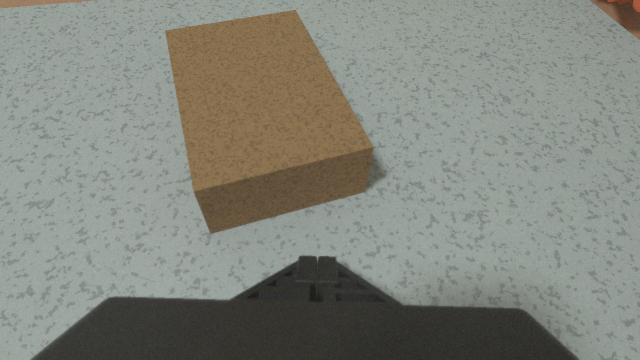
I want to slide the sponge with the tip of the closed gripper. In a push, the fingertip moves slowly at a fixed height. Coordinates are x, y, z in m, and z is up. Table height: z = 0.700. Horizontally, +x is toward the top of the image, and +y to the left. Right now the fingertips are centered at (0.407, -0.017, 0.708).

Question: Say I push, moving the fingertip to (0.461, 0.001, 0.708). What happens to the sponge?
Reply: It slides along with almost no turn.
